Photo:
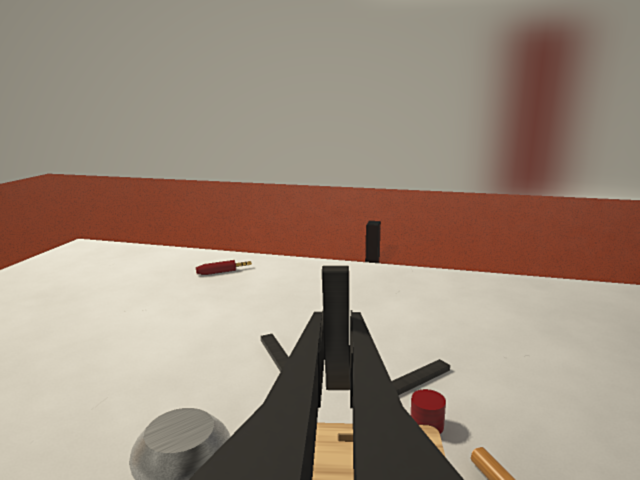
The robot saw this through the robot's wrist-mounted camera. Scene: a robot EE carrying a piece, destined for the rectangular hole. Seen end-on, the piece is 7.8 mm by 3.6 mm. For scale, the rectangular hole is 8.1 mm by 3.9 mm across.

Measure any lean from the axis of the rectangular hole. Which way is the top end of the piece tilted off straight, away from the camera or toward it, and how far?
Toward the camera, 10 degrees
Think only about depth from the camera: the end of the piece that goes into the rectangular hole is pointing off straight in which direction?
Away from the camera
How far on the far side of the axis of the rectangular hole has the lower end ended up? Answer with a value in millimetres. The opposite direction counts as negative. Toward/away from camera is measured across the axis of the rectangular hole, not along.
-11.7
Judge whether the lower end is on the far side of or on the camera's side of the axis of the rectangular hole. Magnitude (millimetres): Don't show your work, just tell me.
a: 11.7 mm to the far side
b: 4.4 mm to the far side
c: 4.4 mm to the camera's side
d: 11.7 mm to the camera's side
d
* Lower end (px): [338, 386]
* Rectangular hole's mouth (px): [349, 437]
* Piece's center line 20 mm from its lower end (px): [336, 337]
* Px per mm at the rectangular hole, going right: 2.8
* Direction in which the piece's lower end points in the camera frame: [0.03, 0.89, 0.46]
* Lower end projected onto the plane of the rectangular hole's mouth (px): [337, 460]
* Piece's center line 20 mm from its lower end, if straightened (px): [338, 331]
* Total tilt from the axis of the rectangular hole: 10 degrees
